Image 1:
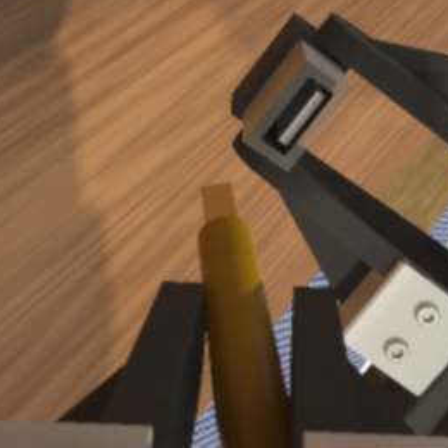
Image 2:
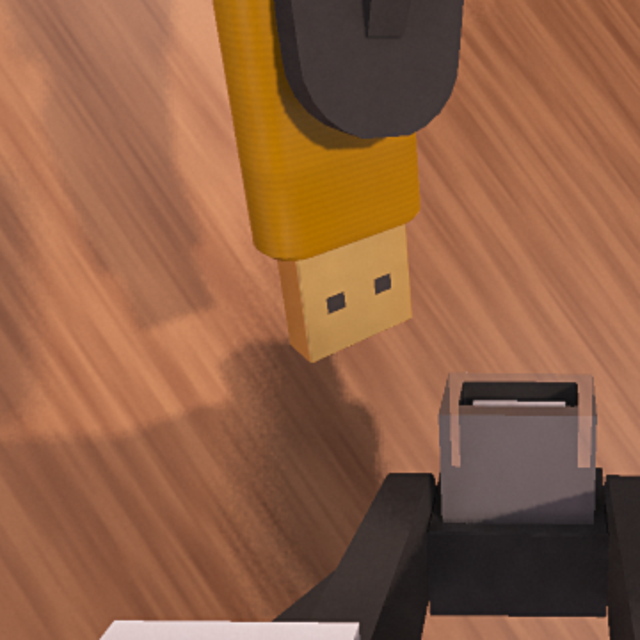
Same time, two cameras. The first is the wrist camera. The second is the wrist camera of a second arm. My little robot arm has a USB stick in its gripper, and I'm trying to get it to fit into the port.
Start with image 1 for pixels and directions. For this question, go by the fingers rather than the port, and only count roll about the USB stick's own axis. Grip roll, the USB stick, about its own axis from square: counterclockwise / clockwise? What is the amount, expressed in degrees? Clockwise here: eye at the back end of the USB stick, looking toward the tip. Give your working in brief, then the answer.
Across its tip, its midline runs from (206, 222) to (237, 216)
Square in the fingers, that would run from (206, 220) to (237, 218)
So it's rolled about 9° counterclockwise
Answer: 9° counterclockwise

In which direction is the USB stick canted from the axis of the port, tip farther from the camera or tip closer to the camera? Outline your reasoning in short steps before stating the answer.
If it were straight, the USB stick would be seen about 28° from end-on
It's seen about 32° from end-on
Its back end leans 32 - 28 = 4° farther from the camera, so its tip points closer to the camera
Answer: closer

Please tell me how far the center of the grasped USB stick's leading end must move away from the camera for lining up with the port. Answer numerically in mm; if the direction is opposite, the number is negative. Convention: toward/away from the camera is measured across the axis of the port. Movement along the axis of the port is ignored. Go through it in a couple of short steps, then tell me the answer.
Image 1: tip at (222, 219), port at (297, 117)
Image 2: tip at (353, 331), port at (519, 393)
Let g be the gap along the axis, d the offset away from image 1's camera, and s the offset to the right in image 1
s ≈ -11.9 mm
In image 1 it looks 12.3 mm out along the axis: 0.35 g + 0.93 d + 0.14 s = 12.3
In image 2 it looks 6.5 mm out along the axis: 0.86 g - 0.31 d - 0.41 s = 6.5
Solving: g = 6.4 mm, d = 12.6 mm
Answer: -12.6

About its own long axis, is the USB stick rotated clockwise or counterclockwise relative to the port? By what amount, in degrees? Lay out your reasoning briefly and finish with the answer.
Across its tip, its midline runs from (206, 222) to (237, 216)
Matched to the port, that would run from (209, 212) to (234, 226)
So it's rolled about 44° counterclockwise
Answer: 44° counterclockwise

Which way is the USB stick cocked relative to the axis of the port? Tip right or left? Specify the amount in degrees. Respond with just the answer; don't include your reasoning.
6° left

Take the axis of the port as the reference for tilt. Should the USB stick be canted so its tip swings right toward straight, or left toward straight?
Right

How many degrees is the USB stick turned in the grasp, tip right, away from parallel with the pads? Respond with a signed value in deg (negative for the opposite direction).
-10
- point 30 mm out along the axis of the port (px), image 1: (316, 210)
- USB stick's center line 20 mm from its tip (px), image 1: (236, 308)
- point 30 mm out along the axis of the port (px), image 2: (518, 110)
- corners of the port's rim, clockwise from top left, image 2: (463, 381), (577, 382), (579, 406), (457, 405)
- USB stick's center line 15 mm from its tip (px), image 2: (338, 200)
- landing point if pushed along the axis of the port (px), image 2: (357, 385)
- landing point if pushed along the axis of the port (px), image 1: (223, 199)

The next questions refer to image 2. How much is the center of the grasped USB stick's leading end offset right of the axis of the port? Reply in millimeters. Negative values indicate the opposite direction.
-16.9

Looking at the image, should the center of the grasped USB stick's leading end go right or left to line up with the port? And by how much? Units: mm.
16.9 mm right
